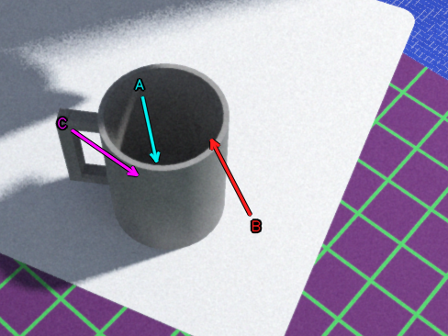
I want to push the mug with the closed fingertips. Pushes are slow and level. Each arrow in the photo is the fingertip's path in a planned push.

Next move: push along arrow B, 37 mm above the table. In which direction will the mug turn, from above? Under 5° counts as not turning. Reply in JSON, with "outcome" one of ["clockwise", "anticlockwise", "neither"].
{"outcome": "anticlockwise"}
